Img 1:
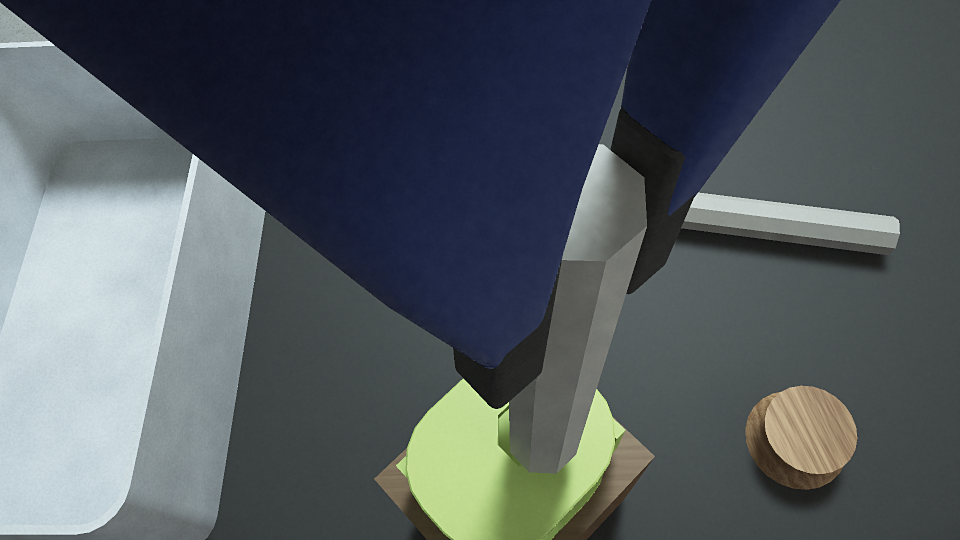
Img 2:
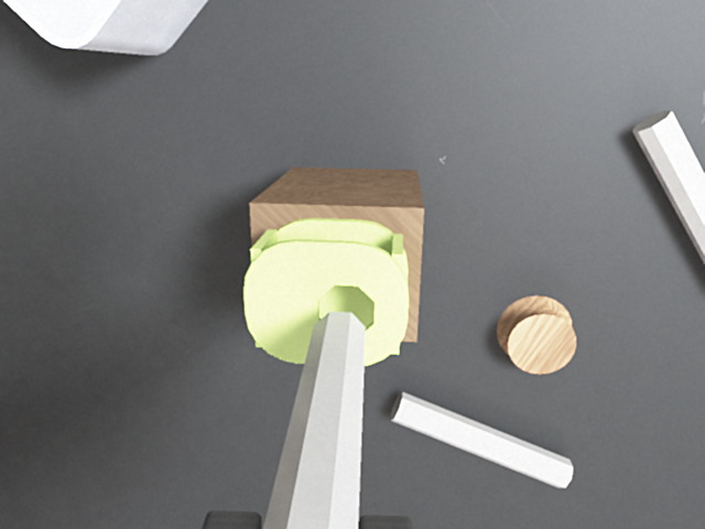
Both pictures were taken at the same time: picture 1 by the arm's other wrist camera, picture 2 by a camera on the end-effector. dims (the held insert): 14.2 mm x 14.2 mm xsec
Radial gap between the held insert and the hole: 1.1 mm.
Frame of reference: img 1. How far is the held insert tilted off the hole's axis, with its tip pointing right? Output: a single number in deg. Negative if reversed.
-2
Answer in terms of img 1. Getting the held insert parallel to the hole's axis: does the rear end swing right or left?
left
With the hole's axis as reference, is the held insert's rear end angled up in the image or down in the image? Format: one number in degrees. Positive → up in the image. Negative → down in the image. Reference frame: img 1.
2
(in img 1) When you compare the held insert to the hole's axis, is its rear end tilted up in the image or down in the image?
up
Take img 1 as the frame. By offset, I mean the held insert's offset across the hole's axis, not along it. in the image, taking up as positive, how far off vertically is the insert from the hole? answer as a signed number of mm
-3.8 mm
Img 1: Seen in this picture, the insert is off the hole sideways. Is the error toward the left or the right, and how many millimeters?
Toward the right, 2.0 mm
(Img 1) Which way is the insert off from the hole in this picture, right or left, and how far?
Right, 2.0 mm
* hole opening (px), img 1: [533, 430]
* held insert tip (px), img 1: [543, 439]
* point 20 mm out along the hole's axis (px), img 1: [533, 406]
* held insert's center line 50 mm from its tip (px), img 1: [554, 355]
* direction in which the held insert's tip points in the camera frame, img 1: [0.03, 0.46, 0.89]
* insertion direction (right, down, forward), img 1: [0.06, 0.43, 0.90]
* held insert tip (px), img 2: [339, 335]
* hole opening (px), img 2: [346, 312]
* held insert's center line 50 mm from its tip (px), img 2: [323, 451]
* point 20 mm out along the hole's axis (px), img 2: [338, 344]
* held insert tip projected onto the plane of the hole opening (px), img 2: [342, 324]
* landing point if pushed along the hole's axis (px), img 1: [542, 446]
